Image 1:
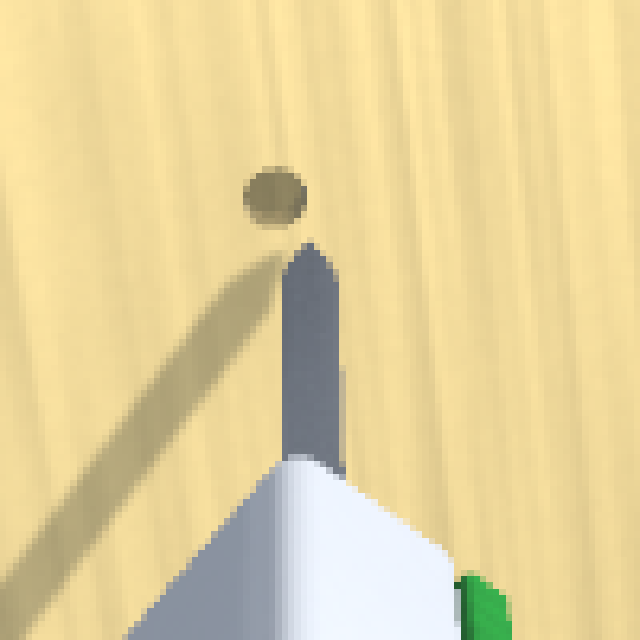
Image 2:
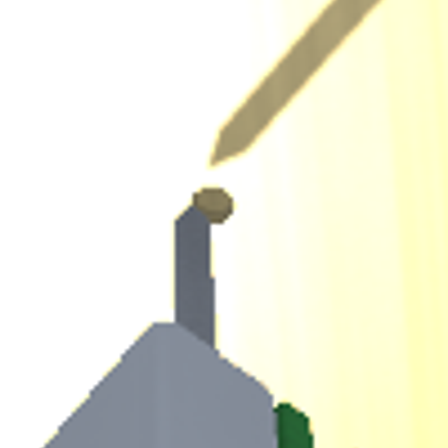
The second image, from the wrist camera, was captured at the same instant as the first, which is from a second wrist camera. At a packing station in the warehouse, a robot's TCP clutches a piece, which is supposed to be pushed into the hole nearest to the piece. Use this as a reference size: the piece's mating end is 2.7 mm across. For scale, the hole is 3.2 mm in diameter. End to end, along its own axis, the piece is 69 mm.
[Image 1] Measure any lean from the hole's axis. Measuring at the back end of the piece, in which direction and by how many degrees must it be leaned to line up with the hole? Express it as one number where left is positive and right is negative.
-7.2°
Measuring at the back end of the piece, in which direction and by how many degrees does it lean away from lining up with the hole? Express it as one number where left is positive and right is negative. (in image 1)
+7.2°
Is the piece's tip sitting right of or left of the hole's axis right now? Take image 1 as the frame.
right
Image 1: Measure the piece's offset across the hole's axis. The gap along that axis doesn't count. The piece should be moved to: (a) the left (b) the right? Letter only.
a
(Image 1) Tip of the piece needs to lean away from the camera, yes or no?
Yes
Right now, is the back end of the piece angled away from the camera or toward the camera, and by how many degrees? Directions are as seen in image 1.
Away from the camera, 3.3 degrees
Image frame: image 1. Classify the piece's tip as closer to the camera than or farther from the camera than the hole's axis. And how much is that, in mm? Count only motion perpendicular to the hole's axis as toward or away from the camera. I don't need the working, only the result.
1.7 mm farther
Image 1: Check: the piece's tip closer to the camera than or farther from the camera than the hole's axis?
farther
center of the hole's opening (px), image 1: [275, 198]
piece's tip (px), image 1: [308, 244]
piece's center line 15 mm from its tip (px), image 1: [311, 388]
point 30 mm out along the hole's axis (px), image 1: [351, 440]
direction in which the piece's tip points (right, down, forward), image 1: [-0.01, -0.62, 0.79]
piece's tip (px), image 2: [190, 206]
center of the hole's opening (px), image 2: [212, 205]
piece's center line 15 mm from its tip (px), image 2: [194, 294]
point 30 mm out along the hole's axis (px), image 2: [172, 431]
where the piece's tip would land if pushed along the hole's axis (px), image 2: [193, 187]
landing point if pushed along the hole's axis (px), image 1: [301, 223]
